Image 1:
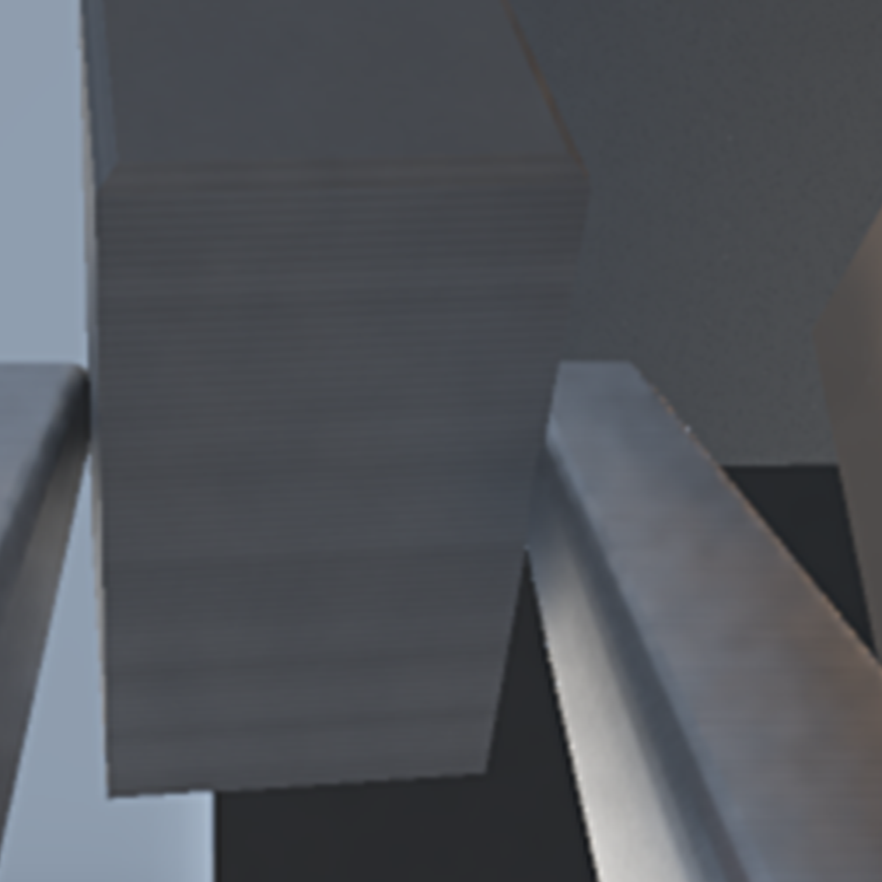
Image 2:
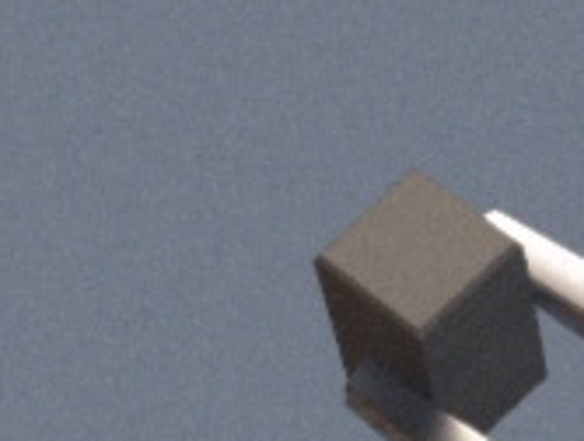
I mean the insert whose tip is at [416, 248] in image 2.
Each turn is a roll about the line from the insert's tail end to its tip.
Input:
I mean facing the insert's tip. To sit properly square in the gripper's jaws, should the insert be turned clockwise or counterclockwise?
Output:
counterclockwise
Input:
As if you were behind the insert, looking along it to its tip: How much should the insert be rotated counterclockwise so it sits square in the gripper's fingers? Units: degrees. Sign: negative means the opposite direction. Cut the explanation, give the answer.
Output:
-7
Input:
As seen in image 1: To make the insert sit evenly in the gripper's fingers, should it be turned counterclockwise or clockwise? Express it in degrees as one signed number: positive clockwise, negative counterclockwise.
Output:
7
